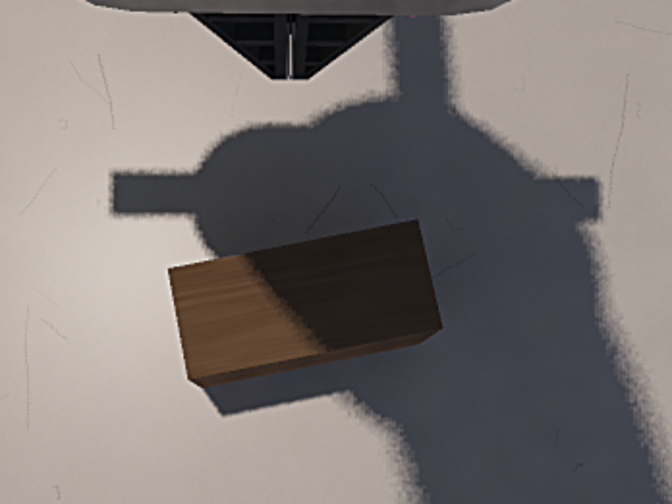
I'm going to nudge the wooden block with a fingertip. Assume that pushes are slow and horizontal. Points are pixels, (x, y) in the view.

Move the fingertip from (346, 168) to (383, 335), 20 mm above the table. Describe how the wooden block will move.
It slides, and turns clockwise by about 50° (seen from above).
